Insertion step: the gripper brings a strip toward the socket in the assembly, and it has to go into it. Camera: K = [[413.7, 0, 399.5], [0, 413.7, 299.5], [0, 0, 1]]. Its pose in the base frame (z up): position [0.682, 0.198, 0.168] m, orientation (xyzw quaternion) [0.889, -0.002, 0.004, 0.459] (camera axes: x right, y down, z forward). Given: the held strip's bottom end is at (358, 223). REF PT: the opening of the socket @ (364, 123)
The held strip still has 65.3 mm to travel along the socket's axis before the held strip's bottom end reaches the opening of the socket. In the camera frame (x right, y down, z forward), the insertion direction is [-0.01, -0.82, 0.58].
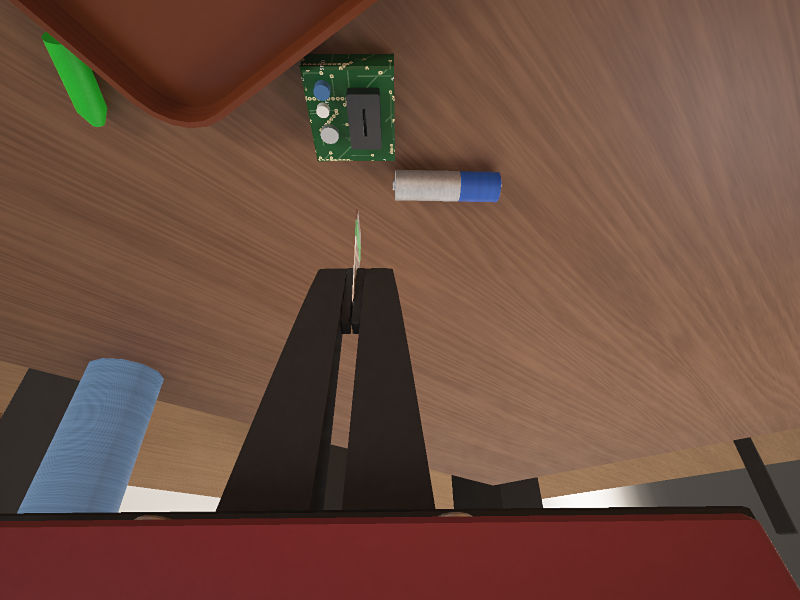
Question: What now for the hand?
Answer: Shift the strip 9 mm further from the camera. Then push it straight in.
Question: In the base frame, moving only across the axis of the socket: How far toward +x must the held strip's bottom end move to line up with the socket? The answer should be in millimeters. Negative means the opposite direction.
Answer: -2
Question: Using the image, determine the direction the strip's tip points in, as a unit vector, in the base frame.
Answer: [-0.01, 0.04, -1.00]
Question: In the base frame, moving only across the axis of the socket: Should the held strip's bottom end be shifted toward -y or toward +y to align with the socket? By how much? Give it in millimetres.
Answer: 9 mm -y
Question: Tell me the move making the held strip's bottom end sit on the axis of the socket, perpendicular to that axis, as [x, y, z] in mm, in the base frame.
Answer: [-1.6, -9.3, 0.0]
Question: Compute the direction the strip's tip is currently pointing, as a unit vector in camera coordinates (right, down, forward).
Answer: [-0.02, -0.83, 0.55]
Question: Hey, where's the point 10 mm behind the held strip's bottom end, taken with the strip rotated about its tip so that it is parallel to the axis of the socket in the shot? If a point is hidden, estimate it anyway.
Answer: (357, 249)
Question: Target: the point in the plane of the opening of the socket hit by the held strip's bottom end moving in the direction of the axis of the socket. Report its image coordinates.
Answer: (367, 100)
